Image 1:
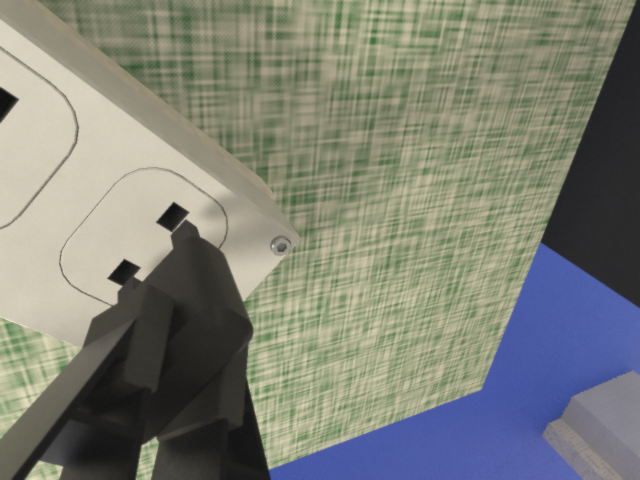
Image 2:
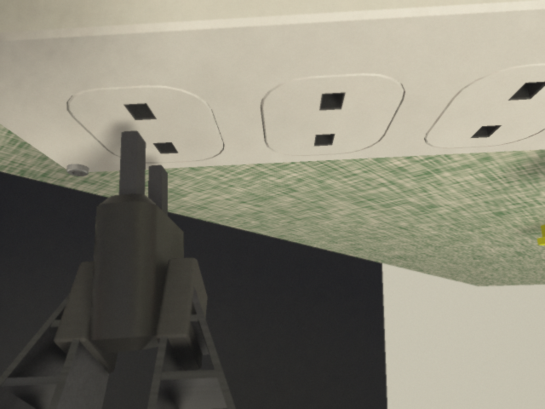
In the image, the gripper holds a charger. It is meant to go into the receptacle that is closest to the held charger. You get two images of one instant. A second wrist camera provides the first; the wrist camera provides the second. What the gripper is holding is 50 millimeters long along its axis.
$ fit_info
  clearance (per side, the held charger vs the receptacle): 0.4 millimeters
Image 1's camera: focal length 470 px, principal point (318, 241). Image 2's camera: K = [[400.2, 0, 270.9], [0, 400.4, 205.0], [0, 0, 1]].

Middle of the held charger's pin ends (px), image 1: (157, 258)
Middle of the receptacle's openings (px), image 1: (148, 245)
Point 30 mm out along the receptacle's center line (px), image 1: (159, 307)
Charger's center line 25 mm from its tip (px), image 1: (164, 310)
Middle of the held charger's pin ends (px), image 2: (147, 153)
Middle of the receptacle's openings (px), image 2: (154, 131)
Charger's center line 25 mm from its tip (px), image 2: (145, 243)
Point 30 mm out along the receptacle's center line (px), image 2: (149, 237)
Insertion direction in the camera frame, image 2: [-0.04, -0.96, 0.28]
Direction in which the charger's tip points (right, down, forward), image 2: [-0.07, -0.96, 0.28]
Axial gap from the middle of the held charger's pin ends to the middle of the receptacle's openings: 6.3 mm
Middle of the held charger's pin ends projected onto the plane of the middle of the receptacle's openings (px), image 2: (148, 132)
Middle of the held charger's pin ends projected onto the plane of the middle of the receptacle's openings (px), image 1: (154, 247)
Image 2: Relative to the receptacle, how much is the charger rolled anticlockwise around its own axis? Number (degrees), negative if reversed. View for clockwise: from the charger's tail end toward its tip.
-2
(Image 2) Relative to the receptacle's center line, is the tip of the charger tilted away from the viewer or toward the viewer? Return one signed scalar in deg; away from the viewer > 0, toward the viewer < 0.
+1
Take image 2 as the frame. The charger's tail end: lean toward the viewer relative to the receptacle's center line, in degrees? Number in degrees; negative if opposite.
+1
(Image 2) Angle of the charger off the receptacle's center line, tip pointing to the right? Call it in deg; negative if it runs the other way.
-2
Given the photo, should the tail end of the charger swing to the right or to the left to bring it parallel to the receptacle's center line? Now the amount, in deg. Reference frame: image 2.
2 degrees left
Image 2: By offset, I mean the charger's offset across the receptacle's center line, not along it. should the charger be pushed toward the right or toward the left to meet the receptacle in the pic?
toward the right
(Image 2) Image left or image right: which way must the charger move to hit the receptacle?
Image right
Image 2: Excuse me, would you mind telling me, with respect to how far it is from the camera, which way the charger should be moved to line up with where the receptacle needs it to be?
Nearer the camera
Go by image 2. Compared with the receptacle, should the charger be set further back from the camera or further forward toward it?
Further forward
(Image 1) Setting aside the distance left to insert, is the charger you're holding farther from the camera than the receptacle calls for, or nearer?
Farther
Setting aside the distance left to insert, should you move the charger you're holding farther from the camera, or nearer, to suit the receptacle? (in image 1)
Nearer
